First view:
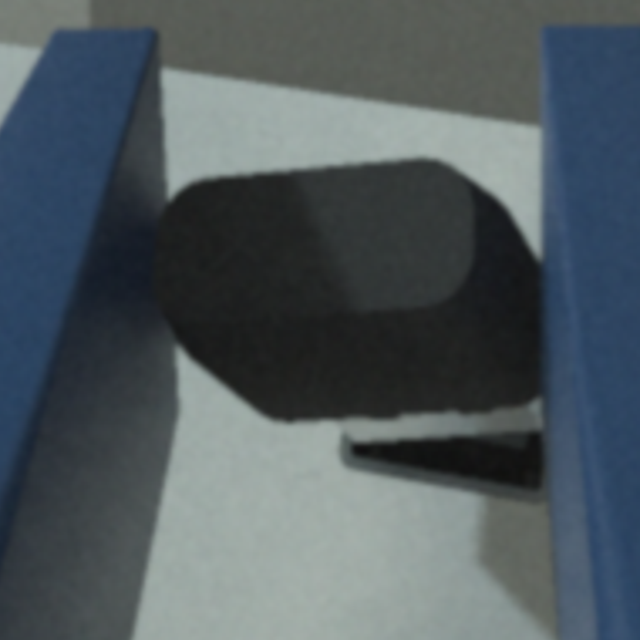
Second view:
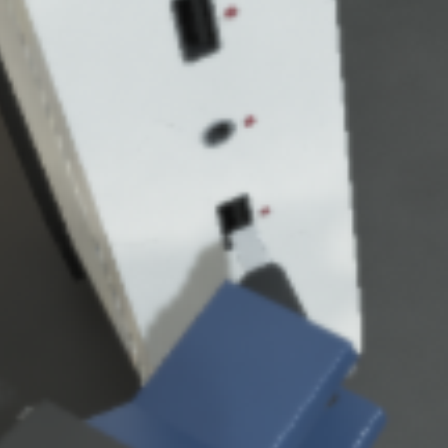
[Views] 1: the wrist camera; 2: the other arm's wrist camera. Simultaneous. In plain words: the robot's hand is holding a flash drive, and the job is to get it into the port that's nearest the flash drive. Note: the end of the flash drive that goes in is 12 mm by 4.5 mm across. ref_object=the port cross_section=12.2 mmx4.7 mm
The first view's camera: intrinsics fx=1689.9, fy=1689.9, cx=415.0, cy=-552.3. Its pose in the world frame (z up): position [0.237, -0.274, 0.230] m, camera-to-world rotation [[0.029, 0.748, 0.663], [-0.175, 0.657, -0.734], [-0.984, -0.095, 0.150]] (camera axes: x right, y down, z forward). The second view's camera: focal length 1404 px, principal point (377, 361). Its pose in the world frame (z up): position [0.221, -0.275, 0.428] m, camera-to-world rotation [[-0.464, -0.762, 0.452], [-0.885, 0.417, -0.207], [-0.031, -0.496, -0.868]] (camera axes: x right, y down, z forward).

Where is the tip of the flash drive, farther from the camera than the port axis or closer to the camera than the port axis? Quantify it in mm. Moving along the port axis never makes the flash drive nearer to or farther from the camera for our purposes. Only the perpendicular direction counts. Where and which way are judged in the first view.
0.0 mm
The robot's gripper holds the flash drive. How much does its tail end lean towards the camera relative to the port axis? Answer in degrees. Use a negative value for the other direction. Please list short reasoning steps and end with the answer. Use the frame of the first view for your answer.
Tip at (448, 394)
30 mm back along its center line: (312, 240)
If it were straight, that would be at (439, 164)
The difference has a component of 62.9 px closer to the camera
At about 20.5 px/mm, that's 62.9 / 20.5 = 3.1 mm
Its tail end leans asin(3.1 / 30) = 6° that way, so its tip points farther from the camera
So: +6
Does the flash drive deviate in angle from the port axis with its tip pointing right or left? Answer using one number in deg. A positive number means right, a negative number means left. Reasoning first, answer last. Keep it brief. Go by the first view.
Tip at (448, 394)
30 mm back along its center line: (312, 240)
If it were straight, that would be at (439, 164)
The difference has a component of 129.0 px left
At about 20.58 px/mm, that's 129.0 / 20.58 = 6.3 mm
Its tail end leans asin(6.3 / 30) = 12° that way, so its tip points right
So: +12
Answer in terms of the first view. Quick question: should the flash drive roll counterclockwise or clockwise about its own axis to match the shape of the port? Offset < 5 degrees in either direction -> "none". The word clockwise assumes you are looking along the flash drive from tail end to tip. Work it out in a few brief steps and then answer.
Across its tip, its midline runs from (353, 400) to (545, 387)
Matched to the port, that would run from (355, 382) to (545, 406)
So it's rolled about 10° counterclockwise
So: Clockwise
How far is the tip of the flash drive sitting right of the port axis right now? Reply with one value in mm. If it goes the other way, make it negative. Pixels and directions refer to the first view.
0.0
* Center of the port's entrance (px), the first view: (450, 433)
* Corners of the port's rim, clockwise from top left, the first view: (363, 377), (550, 411), (541, 493), (348, 456)
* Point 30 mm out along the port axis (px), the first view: (441, 224)
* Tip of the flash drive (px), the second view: (253, 251)
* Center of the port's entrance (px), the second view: (236, 222)
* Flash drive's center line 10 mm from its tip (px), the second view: (270, 292)
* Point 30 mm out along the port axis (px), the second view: (316, 358)
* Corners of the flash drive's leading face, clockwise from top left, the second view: (228, 233), (254, 222), (277, 268), (253, 279)
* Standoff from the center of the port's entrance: 6.7 mm
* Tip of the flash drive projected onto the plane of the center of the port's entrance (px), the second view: (236, 222)
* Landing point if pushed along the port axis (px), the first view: (450, 434)
